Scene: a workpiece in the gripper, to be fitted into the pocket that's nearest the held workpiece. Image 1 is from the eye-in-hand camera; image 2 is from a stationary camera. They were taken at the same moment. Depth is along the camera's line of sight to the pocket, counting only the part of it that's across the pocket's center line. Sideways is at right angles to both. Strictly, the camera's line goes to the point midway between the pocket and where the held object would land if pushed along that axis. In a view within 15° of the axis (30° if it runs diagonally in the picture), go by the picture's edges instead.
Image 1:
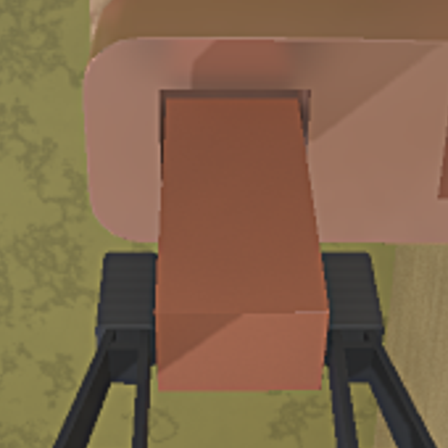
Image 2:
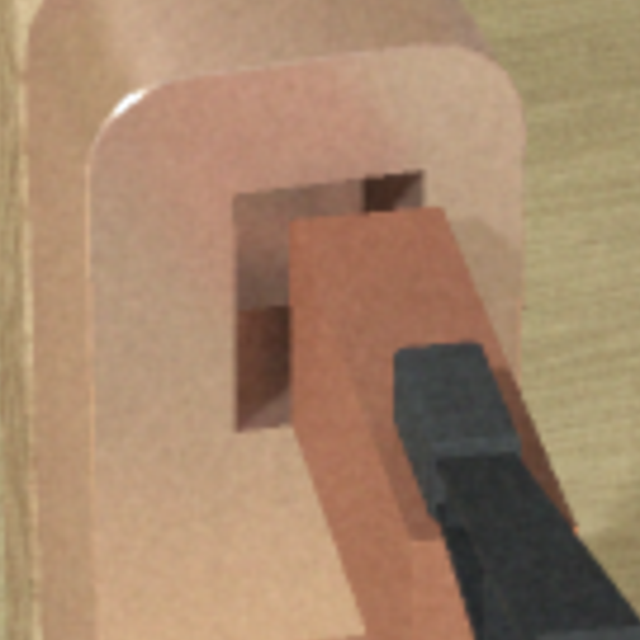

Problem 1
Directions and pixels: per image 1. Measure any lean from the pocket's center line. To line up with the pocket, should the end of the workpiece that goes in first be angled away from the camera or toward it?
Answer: away

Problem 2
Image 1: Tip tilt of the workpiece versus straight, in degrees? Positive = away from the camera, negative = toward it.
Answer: -3.9°

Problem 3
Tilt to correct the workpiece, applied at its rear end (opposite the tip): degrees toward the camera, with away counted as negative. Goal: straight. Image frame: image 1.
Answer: 3.9°

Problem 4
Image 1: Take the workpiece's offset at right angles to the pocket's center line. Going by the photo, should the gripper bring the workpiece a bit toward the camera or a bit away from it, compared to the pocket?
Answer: A bit away from the camera, 3 mm.

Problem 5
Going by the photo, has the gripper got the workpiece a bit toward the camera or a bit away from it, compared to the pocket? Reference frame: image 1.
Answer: A bit toward the camera, 3 mm.

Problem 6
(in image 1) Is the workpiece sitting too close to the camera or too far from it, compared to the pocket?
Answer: Too close
